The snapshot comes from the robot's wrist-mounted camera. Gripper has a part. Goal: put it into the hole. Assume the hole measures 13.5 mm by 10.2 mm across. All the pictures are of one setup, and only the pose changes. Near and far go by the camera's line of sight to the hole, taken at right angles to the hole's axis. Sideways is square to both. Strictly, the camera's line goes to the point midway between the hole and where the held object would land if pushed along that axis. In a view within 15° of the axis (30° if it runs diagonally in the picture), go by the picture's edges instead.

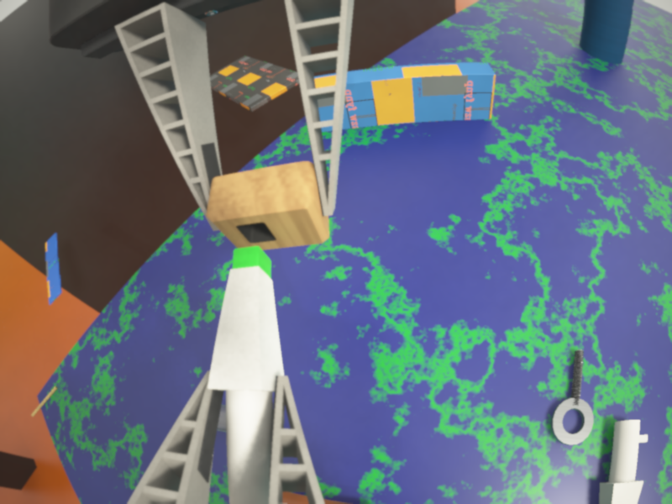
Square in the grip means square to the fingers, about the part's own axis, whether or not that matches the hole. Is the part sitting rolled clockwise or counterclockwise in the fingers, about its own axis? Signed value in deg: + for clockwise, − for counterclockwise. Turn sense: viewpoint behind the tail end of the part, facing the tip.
-15.0

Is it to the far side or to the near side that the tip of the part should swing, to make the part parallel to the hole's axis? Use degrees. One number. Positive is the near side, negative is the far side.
0.2

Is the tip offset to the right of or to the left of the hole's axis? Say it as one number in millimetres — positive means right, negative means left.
-0.7

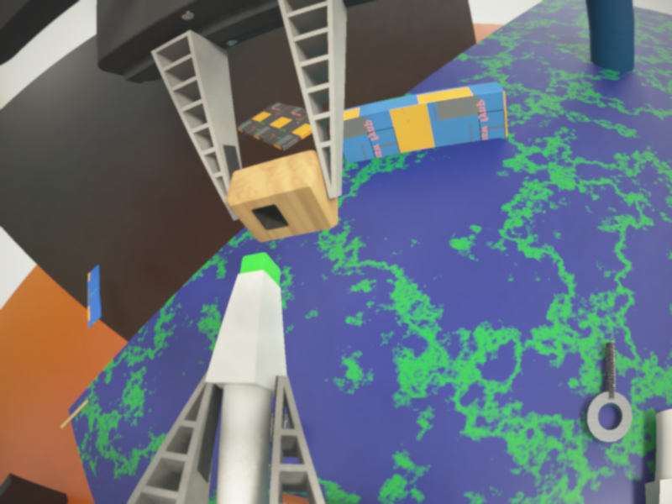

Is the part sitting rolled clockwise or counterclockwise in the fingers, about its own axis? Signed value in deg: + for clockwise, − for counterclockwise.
-22.5

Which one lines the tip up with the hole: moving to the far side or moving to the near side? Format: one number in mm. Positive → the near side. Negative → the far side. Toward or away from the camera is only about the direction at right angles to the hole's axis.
0.0

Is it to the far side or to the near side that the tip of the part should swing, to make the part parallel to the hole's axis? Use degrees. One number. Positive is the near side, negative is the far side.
-0.1

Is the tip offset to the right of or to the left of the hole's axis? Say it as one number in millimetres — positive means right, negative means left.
-0.8

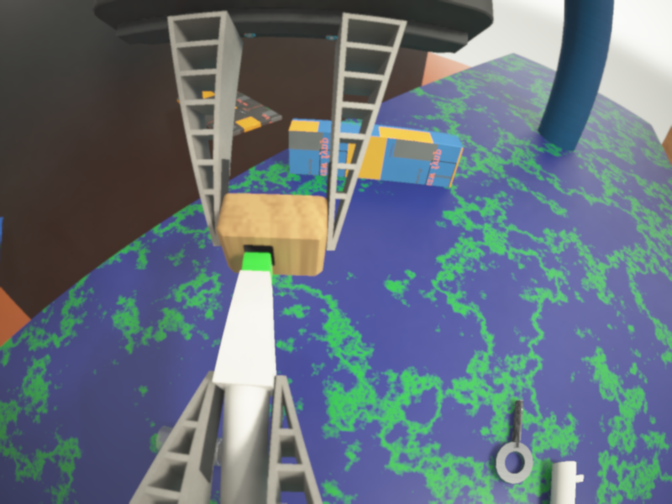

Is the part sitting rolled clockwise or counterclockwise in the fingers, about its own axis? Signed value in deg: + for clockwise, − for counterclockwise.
0.0

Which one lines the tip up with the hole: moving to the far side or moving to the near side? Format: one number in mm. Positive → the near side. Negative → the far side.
0.0

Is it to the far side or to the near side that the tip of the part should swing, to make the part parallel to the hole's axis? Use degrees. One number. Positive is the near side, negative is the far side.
0.0

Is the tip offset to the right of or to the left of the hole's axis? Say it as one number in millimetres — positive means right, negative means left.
0.0

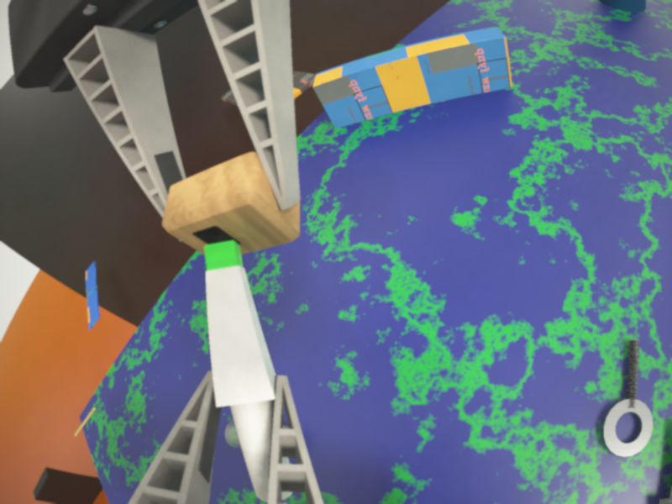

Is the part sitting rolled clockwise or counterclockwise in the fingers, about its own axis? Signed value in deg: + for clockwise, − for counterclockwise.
2.8

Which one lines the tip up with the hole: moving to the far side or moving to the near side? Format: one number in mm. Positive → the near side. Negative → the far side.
-5.9

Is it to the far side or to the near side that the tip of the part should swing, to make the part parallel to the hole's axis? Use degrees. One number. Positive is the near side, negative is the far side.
-17.5

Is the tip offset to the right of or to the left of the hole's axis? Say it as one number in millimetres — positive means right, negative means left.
2.0

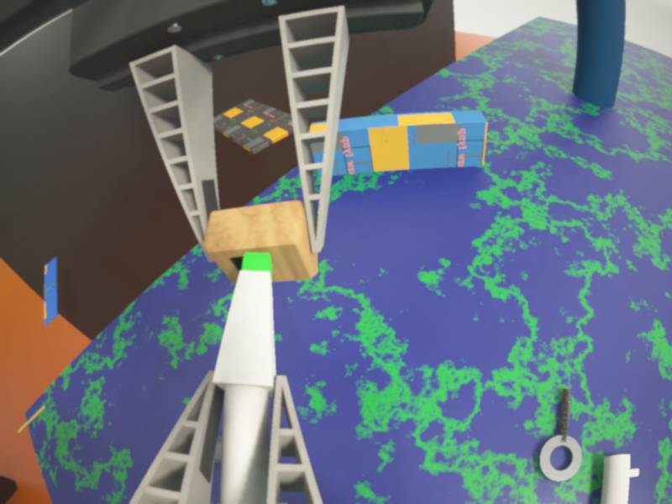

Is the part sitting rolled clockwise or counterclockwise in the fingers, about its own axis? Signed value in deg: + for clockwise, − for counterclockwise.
0.0

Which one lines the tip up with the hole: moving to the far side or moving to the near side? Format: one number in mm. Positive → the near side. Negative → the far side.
-6.4

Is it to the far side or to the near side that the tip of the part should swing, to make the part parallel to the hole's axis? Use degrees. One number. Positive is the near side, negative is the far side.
0.1

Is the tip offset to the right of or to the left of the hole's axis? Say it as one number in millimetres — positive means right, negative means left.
3.3

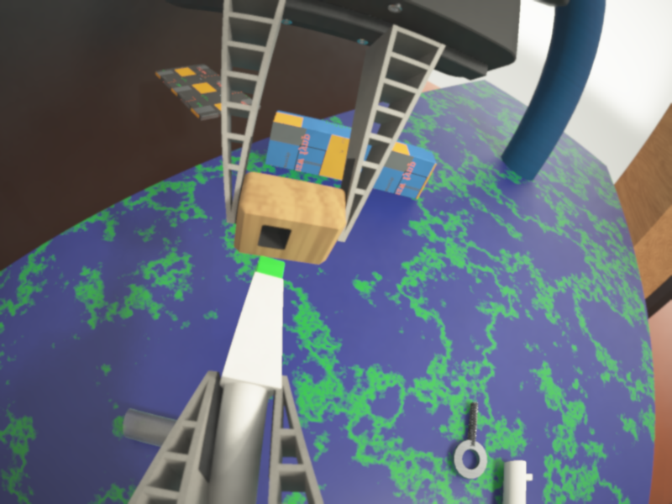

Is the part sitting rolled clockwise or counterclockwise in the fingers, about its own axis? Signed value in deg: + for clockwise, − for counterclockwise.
16.1

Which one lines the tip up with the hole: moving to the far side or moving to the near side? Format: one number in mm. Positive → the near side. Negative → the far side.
6.0

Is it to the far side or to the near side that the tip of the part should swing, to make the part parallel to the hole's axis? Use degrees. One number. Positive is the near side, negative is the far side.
4.0

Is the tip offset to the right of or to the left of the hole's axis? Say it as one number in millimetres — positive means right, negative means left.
-0.7

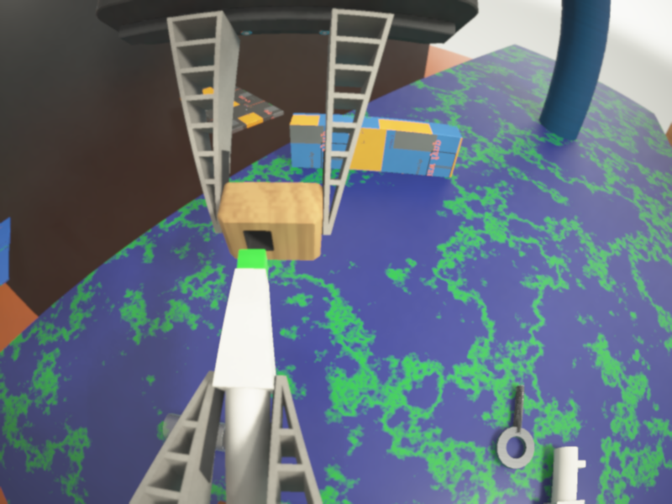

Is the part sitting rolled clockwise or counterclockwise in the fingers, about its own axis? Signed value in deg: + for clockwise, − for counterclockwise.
0.1

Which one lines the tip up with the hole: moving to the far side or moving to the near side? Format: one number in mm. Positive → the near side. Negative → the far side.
-5.1

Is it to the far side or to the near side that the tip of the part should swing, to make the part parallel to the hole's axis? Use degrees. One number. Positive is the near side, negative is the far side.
-3.2

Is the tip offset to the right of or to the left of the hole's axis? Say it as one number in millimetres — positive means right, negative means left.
-1.0

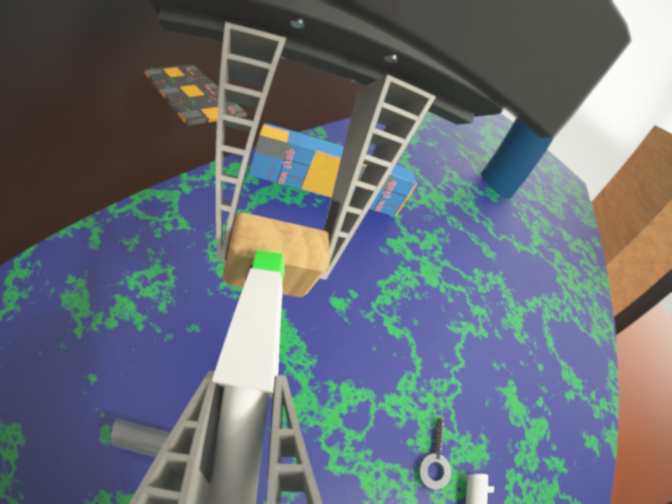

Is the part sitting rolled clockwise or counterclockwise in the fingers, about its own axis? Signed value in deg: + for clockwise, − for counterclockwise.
-0.2

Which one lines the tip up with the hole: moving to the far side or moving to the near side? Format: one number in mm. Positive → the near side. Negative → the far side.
-14.1

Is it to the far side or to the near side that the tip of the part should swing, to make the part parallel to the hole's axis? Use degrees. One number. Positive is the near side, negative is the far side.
-3.6

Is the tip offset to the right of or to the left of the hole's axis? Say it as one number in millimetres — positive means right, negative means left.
2.9
